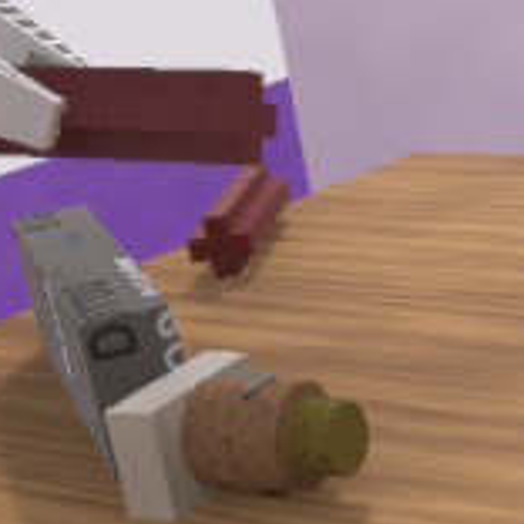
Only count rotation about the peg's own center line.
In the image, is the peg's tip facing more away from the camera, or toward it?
Toward

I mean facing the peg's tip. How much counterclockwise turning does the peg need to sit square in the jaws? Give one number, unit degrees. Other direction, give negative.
7

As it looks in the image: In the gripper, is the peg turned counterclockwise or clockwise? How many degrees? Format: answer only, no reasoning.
7° clockwise

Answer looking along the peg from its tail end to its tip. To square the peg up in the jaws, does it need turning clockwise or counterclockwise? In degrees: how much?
7° clockwise
